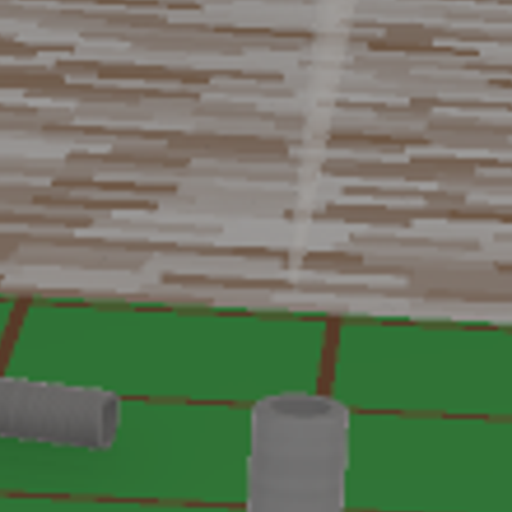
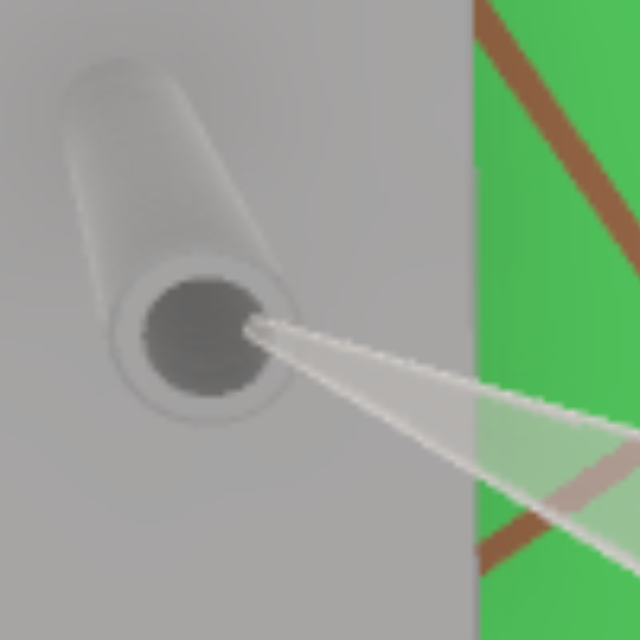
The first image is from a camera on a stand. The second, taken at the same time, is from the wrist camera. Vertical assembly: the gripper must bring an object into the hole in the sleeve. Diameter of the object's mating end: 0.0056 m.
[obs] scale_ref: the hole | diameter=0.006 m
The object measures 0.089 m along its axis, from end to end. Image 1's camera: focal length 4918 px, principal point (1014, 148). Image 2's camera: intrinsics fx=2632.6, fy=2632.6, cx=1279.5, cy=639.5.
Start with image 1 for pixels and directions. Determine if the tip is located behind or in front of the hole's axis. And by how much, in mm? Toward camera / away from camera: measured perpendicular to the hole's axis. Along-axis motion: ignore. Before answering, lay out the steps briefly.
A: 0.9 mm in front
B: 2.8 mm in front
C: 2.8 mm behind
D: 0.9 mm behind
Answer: Image 1: tip at (291, 284), hole at (301, 406)
Image 2: tip at (255, 328), hole at (208, 337)
Let g be the gap along the axis, d the offset away from image 1's camera, and s the offset to the right in image 1
s ≈ -1.5 mm
In image 1 it looks 11.7 mm out along the axis: 0.96 g + 0.29 d = 11.7
In image 2 it looks 2.1 mm across the axis (right is positive): 0.94 d + 0.33 s = 2.1
Solving: g = 11.4 mm, d = 2.8 mm
=> C
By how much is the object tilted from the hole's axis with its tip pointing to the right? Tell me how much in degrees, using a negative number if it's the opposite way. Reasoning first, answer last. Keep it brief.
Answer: Tip at (291, 284)
20 mm back along its center line: (324, 78)
If it were straight, that would be at (302, 81)
The difference has a component of 21.3 px to the right
At about 10.56 px/mm, that's 21.3 / 10.56 = 2.0 mm
Its back end leans asin(2.0 / 20) = 6° that way, so its tip points to the left
=> -6
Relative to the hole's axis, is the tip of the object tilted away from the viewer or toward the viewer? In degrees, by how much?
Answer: toward, 13 degrees
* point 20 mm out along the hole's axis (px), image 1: (312, 205)
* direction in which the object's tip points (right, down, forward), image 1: [-0.16, 0.99, 0.00]
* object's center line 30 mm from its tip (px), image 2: (528, 449)
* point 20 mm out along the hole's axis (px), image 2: (244, 433)
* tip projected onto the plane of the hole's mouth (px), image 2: (234, 281)
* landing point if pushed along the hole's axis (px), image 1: (285, 397)
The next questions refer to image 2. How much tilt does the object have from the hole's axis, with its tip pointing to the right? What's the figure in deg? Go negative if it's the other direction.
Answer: -14
